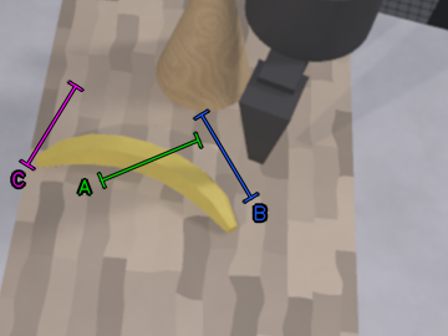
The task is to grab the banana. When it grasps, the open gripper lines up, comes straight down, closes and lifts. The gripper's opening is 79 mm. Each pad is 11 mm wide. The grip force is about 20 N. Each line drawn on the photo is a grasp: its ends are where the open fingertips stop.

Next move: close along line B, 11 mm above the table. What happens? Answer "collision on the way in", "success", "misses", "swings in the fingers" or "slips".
misses
